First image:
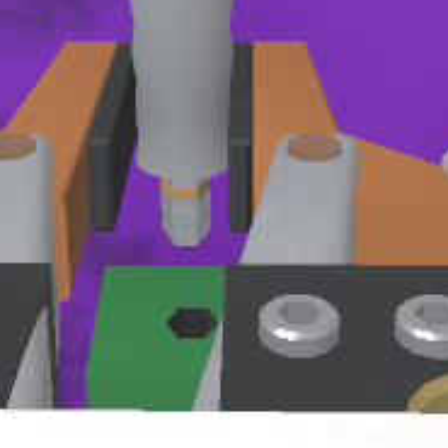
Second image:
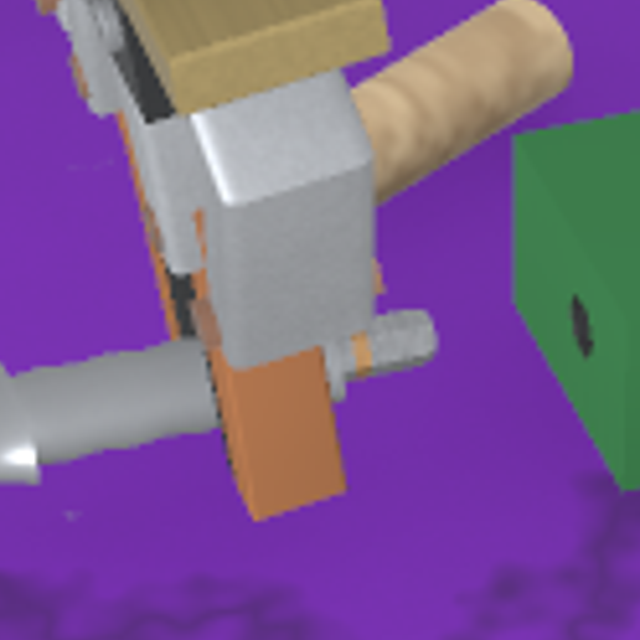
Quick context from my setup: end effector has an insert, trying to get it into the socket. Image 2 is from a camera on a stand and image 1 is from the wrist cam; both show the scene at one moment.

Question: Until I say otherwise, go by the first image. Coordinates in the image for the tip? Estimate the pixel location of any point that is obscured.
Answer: [186, 235]
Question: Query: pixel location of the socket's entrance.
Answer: [192, 322]
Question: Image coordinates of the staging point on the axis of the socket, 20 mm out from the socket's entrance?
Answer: [188, 189]
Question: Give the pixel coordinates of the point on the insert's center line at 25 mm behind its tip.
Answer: [182, 43]
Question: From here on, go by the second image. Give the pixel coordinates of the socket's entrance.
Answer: [581, 327]
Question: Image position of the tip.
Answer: [430, 334]
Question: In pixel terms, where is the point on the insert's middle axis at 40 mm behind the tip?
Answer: [26, 420]
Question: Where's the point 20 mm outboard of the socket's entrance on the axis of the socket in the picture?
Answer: [386, 368]
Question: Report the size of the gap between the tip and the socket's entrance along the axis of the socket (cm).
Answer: 1.6 cm
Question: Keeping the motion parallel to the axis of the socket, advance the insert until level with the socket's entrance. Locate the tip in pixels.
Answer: [582, 302]
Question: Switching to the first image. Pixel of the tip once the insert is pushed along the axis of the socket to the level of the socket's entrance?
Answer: [189, 339]
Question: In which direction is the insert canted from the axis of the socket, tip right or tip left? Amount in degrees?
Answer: Left, 0.3°
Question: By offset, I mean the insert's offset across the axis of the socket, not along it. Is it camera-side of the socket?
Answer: Yes.
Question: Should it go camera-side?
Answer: No.
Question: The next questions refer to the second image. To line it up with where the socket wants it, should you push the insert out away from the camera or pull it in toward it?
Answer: Push out
